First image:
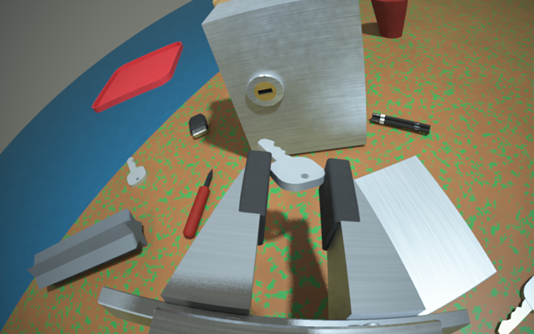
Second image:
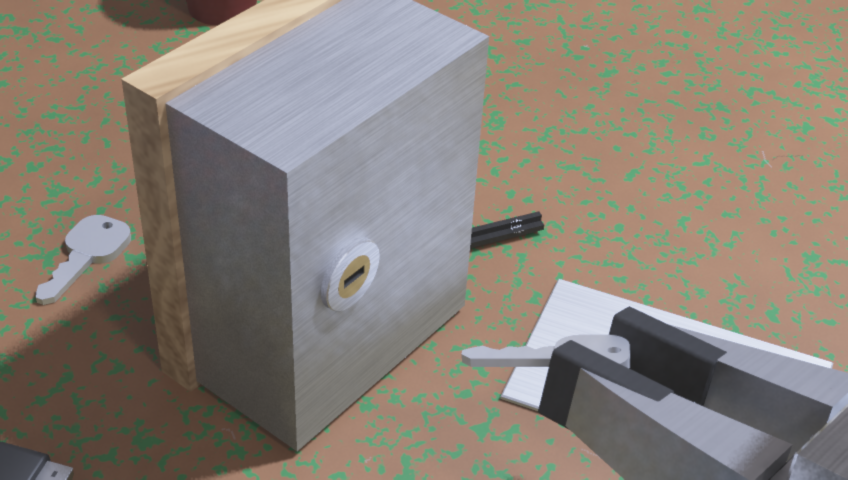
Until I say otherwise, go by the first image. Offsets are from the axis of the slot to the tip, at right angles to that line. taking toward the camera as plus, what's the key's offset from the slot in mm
-5.1 mm
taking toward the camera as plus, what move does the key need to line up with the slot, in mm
+5.1 mm
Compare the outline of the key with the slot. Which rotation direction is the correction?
Counterclockwise
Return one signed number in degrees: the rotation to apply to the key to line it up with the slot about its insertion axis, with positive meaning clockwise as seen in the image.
-18
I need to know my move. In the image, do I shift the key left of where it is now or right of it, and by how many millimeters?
Left of it, 1.5 mm
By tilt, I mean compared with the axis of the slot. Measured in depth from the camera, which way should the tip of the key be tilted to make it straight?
Toward the camera
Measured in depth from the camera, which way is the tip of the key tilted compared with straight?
Away from the camera
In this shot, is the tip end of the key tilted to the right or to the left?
It's tilted to the left.
